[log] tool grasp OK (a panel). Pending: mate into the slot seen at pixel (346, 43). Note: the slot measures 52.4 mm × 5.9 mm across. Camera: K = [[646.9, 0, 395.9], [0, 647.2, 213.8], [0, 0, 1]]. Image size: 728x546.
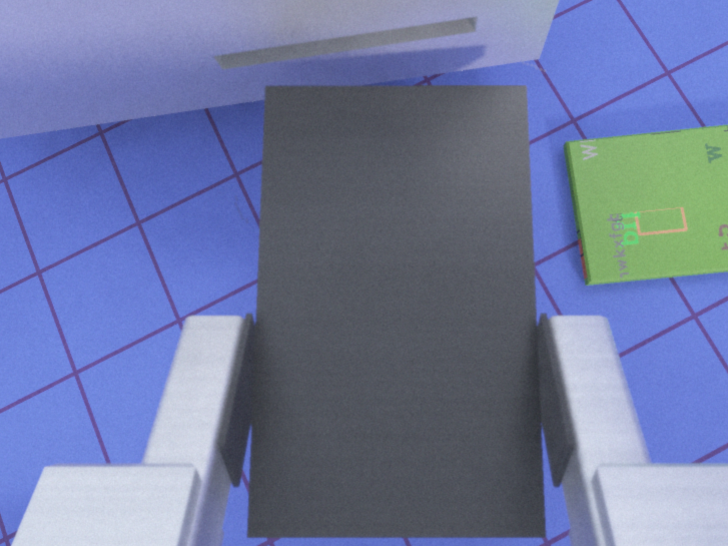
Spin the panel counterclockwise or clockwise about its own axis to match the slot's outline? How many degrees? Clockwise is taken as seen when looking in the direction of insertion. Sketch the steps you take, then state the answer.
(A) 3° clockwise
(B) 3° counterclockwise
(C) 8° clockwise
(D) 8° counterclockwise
Across its leading end, its midline runs from [267, 90] to [524, 90]
Matched to the slot, that would run from [269, 92] to [525, 87]
So it's rolled about 3° clockwise
Answer: B
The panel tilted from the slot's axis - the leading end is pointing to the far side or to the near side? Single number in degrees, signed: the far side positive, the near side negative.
-2
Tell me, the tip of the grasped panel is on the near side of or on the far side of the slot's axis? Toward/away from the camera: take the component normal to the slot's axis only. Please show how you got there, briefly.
Leading end at [396, 90], slot at [346, 43]
Gap along the axis ≈ 9.8 mm
Pushed straight in, it lands at [389, 46]
Its miss has a component of 8.3 px to the far side
Scale that way ≈ 2.43 px/mm
Offset = 8.3 / 2.43 = 3.4 mm
Answer: far side
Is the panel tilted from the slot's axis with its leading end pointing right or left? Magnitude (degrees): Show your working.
Leading end at [396, 90]
50 mm back along its center line: [396, 343]
If it were straight, that would be at [431, 340]
The difference has a component of 35.5 px left
At about 5.4 px/mm, that's 35.5 / 5.4 = 6.6 mm
Its tail end leans asin(6.6 / 50) = 8° that way, so its leading end points right
Answer: right, 8°
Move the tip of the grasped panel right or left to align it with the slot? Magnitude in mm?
left, 8.6 mm
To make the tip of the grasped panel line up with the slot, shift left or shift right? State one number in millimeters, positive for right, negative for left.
-8.6
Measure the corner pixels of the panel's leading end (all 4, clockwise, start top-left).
[265, 85], [526, 84], [521, 94], [270, 95]
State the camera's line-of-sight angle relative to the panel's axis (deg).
68°
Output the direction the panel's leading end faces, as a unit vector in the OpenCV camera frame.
[0.00, -0.98, 0.20]
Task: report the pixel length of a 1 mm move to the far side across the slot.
2.5
